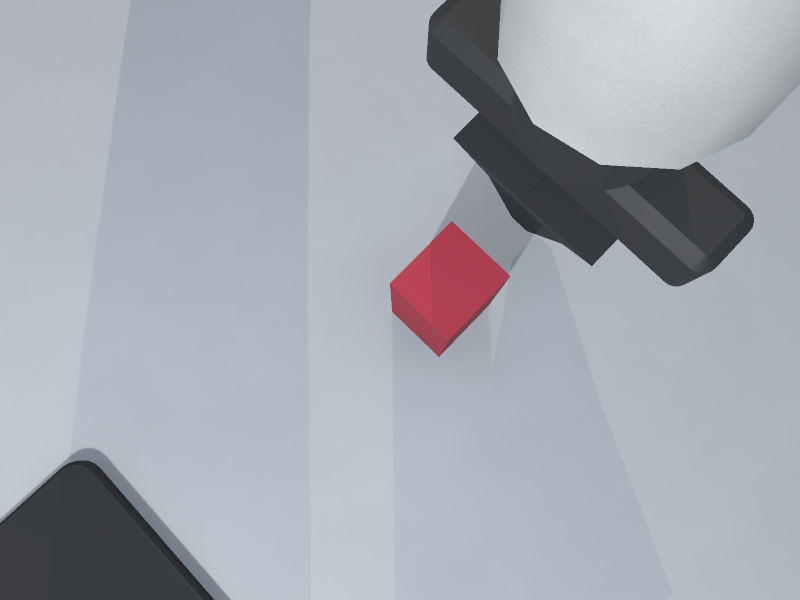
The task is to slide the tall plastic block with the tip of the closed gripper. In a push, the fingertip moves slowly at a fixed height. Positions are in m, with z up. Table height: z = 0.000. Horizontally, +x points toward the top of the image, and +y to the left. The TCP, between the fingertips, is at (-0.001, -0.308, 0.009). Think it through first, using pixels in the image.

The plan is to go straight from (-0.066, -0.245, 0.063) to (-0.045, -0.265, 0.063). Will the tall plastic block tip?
Center of mass: (444, 295)
Path: (380, 352) to (436, 295)
The push is 0.063 m up, and the edge of the base is 0.015 m past the center of mass.
Tipping takes table friction over about 0.2, and most tables have more.
Answer: Yes.
